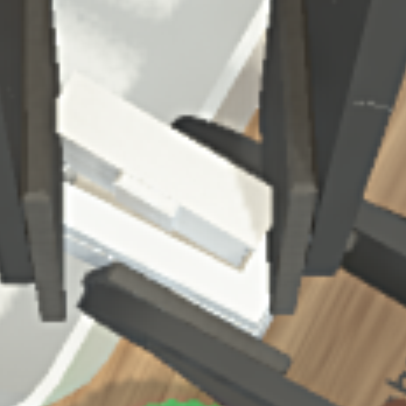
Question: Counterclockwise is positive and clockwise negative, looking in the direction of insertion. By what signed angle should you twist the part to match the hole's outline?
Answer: +2.6°

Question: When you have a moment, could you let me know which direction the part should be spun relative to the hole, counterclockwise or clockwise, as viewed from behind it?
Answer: Counterclockwise

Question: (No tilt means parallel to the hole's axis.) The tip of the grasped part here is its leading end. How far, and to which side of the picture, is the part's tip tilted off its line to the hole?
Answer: 3.8° to the left

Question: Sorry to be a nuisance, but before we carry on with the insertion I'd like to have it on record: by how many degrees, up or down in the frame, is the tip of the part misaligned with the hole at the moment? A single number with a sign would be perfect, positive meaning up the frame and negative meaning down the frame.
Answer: +1.8°

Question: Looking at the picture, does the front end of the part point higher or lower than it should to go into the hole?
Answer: higher

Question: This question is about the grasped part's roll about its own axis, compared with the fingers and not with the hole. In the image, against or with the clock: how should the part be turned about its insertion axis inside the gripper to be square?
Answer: against the clock

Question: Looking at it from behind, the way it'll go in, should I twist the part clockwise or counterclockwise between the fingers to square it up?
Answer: counterclockwise
